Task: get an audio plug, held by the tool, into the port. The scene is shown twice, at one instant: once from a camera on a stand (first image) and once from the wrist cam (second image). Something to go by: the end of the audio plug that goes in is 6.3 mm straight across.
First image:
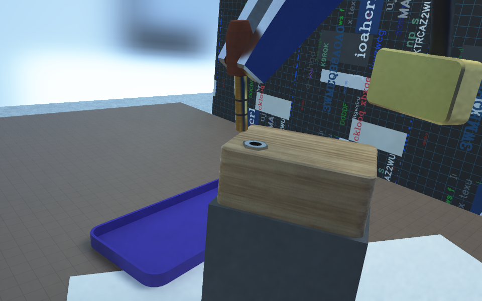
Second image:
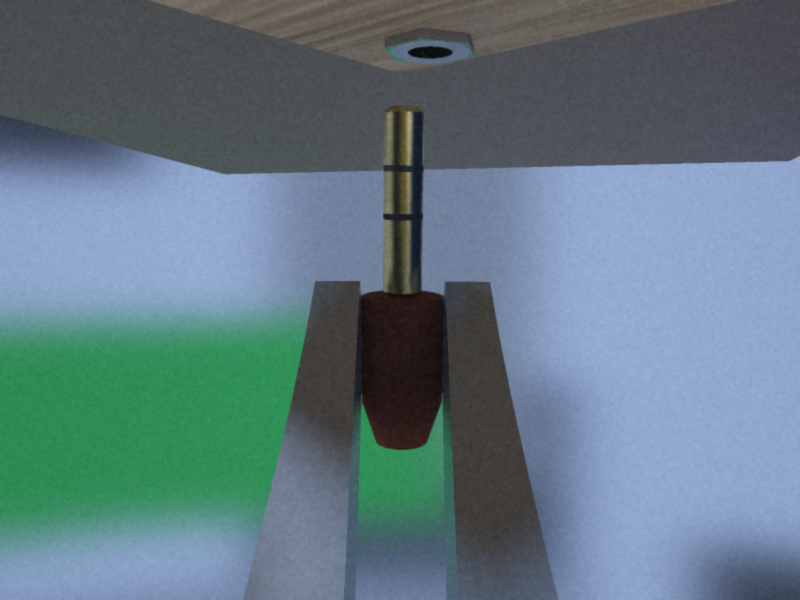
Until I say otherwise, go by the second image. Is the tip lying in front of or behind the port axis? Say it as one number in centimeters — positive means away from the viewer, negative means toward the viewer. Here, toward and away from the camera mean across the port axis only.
0.67
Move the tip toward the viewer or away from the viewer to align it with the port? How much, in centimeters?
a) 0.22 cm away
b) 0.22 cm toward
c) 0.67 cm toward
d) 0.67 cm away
c
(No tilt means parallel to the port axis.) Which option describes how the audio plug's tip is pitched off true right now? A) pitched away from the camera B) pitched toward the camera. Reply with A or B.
B
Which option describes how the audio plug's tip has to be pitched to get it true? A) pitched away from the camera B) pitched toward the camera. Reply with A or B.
A
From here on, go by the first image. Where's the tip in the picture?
[242, 130]
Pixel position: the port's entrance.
[255, 143]
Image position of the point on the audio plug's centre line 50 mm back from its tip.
[239, 30]
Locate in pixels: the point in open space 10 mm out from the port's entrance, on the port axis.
[257, 125]
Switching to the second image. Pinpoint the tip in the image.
[404, 106]
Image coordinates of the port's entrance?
[430, 52]
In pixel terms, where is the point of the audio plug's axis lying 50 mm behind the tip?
[401, 414]
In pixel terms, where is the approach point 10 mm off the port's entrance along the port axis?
[429, 121]
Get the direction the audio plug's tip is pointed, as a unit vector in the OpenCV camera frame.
[0.01, -0.98, -0.18]
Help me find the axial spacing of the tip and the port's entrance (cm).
0.65 cm
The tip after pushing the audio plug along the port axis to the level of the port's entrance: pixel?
[404, 64]
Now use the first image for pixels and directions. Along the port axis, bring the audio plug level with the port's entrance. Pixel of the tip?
[240, 142]
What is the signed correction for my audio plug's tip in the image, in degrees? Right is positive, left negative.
-7°
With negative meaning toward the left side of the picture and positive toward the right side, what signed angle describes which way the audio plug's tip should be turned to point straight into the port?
-7°
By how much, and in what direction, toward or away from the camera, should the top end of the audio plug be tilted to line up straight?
4° away from the camera
